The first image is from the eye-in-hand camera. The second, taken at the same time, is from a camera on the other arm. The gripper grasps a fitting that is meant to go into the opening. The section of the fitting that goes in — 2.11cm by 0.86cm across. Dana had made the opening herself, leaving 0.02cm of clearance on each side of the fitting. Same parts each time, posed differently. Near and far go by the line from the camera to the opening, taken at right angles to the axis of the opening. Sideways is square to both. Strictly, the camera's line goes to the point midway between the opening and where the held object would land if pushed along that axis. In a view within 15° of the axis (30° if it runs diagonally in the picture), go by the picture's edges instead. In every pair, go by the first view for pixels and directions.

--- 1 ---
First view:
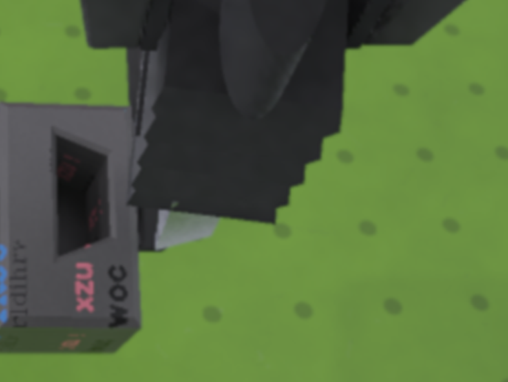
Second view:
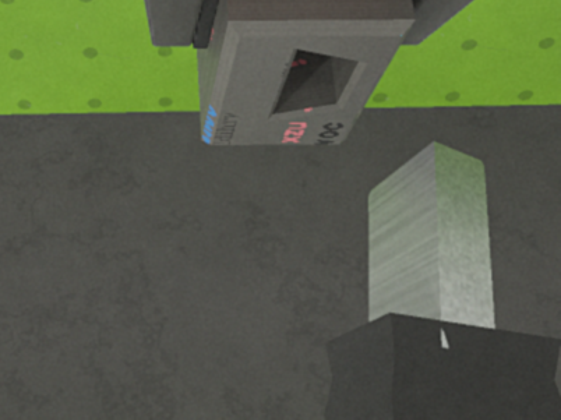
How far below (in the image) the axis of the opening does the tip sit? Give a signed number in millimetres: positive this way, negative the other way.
3
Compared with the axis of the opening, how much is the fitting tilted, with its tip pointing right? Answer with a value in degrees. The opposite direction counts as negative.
7
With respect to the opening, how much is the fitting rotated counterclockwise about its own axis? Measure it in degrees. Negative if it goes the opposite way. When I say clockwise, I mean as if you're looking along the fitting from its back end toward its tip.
-9
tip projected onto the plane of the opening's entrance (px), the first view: (170, 212)
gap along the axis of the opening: 12 mm

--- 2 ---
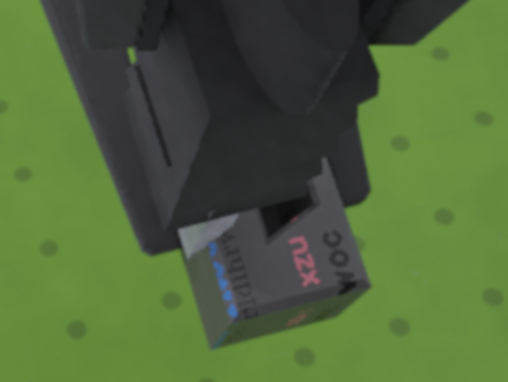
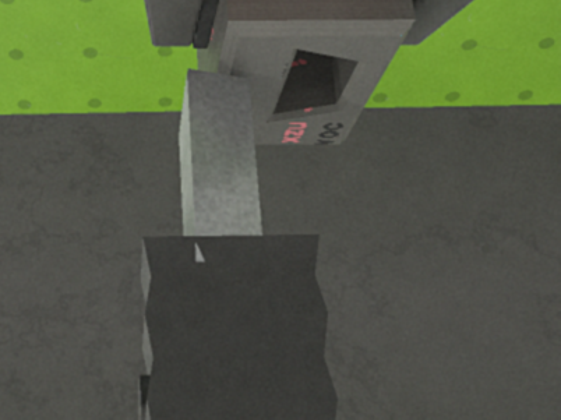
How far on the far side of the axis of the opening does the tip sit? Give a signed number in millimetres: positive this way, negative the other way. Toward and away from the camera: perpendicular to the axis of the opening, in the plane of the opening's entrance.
-11
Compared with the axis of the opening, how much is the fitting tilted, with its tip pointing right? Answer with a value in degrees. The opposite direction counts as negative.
0
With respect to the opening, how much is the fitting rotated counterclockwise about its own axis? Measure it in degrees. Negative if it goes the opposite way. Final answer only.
1
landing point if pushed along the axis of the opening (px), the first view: (191, 195)
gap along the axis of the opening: 1 mm

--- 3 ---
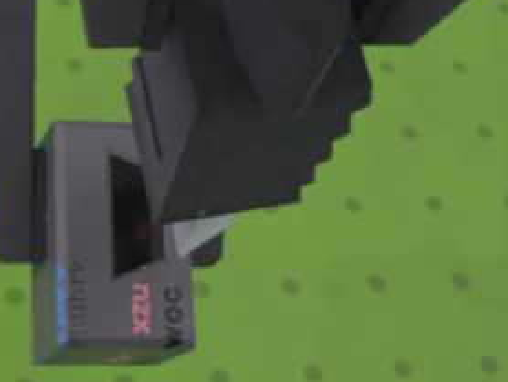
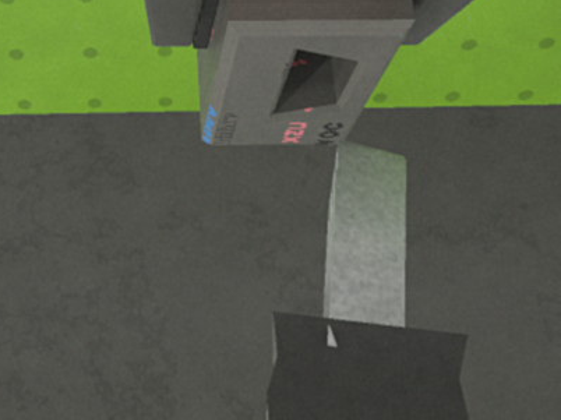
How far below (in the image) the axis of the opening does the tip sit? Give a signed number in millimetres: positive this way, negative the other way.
-1
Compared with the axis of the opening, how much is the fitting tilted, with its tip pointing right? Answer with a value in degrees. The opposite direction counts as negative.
10
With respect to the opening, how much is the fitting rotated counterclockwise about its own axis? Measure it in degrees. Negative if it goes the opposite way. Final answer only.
9
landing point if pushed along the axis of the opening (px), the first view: (168, 211)
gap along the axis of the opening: 13 mm
